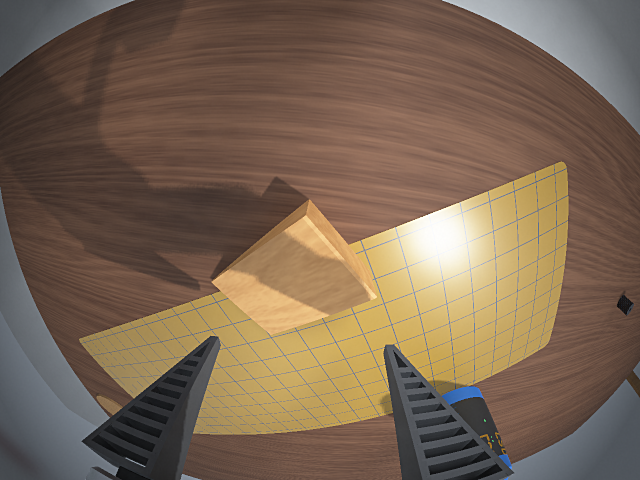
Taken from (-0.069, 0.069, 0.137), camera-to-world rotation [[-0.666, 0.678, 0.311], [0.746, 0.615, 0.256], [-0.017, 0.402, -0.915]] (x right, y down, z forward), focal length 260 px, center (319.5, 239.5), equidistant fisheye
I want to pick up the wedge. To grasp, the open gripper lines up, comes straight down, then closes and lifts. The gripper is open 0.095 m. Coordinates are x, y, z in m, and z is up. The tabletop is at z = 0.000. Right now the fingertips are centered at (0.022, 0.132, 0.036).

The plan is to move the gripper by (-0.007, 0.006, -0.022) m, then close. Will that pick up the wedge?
No

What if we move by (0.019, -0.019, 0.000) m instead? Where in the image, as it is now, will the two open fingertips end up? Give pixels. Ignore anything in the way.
(181, 337) and (336, 351)

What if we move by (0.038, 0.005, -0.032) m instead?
(215, 338) and (340, 347)
